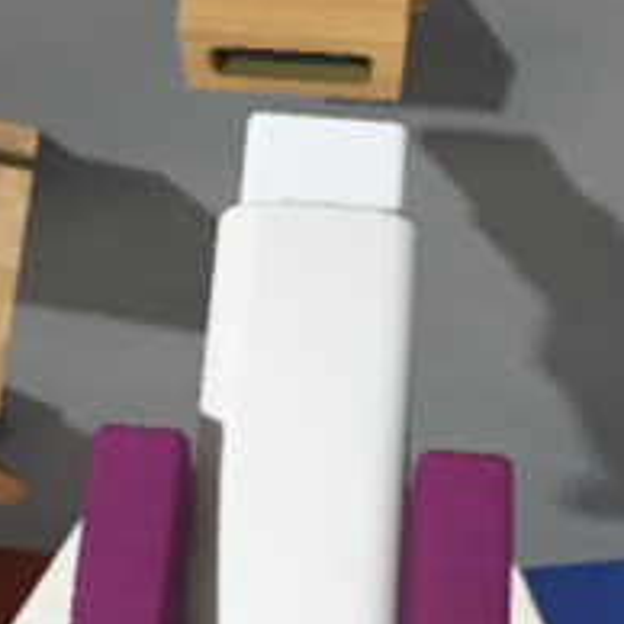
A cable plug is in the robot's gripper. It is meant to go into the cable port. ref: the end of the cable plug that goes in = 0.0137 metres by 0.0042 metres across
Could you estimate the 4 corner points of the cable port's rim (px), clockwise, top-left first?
(205, 44), (377, 55), (374, 85), (210, 75)

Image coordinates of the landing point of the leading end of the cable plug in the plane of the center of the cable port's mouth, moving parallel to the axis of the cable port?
(332, 89)

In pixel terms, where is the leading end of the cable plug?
(328, 129)

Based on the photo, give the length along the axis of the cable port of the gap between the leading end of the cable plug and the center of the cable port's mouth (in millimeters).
3.8

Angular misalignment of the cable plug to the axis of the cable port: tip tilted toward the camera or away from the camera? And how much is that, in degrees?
0°

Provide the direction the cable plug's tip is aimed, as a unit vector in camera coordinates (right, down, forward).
[0.08, -0.96, 0.26]

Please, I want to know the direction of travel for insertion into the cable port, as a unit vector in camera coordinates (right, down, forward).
[0.08, -0.96, 0.26]

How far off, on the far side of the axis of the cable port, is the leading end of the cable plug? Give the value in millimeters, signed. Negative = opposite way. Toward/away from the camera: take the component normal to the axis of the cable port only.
3.2

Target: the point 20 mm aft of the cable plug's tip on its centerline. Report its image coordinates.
(311, 348)

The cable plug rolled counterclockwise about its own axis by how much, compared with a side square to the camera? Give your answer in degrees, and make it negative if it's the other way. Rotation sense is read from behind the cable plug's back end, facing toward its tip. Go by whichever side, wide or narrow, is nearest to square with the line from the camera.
0

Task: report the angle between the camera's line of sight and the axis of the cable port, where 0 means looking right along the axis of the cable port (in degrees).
58

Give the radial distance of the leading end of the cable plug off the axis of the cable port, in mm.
4.8
